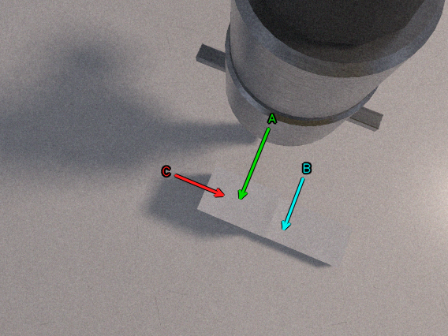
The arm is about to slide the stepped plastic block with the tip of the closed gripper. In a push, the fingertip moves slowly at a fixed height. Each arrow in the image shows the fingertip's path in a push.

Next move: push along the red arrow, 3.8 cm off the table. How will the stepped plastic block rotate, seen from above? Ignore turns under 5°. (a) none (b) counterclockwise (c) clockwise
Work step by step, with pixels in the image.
The push goes from [175, 175] to [222, 195].
In the image, it goes mostly right.
The center of mass is at [258, 210].
The push's line passes through the center of mass.
Pushing right, through the center of mass, slides it with almost no turn.
Answer: a
